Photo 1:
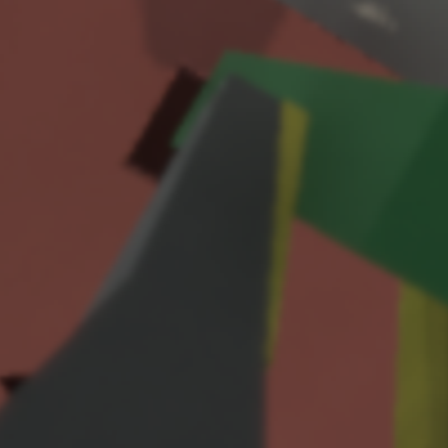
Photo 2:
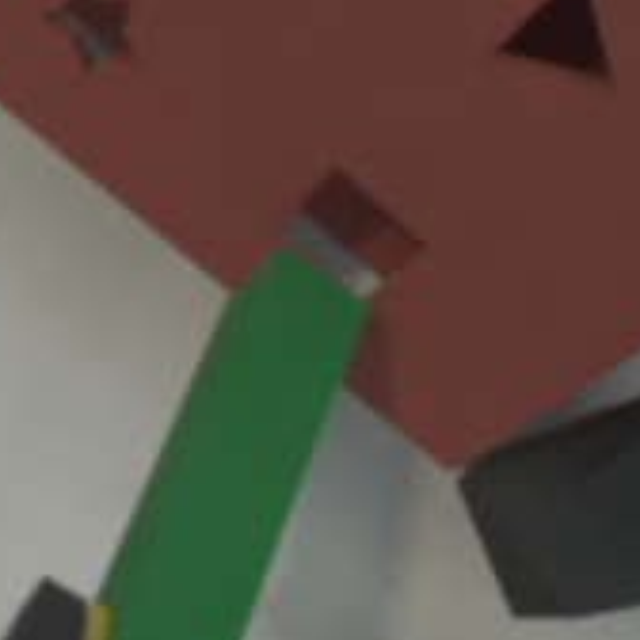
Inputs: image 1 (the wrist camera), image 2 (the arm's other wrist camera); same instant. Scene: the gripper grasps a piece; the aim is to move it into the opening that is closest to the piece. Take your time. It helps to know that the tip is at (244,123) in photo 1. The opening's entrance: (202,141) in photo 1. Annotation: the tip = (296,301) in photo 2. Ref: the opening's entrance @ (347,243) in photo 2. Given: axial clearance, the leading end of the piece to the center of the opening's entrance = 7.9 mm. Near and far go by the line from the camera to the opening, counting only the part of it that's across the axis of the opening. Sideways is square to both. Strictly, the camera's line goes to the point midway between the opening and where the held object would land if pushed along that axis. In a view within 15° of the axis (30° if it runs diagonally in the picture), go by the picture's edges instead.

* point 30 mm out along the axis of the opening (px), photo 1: (277,183)
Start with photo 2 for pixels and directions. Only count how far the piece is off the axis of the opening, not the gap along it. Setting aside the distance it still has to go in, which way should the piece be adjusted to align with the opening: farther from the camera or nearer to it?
Nearer
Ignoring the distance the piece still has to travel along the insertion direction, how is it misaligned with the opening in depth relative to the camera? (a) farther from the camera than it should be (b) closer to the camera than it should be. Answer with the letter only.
a
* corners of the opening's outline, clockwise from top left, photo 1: (182,64), (277,120), (221,217), (125,163)
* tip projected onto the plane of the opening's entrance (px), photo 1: (226,114)
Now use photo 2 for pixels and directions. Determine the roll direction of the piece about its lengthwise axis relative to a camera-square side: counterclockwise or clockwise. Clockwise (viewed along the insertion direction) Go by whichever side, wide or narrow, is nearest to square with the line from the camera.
clockwise
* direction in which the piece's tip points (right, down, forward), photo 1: [-0.28, -0.11, 0.95]
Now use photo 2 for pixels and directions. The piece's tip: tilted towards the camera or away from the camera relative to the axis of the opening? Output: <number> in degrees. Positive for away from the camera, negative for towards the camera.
-1.3
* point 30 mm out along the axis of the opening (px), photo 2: (245,427)
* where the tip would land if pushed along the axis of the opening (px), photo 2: (321,257)
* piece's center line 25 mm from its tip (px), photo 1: (293,142)
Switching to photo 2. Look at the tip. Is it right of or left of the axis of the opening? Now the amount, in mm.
1.8 mm left
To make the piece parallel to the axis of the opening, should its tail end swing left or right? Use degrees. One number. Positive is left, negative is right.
5.5
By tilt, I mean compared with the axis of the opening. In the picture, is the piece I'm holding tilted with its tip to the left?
Yes
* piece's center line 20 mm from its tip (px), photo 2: (241,434)
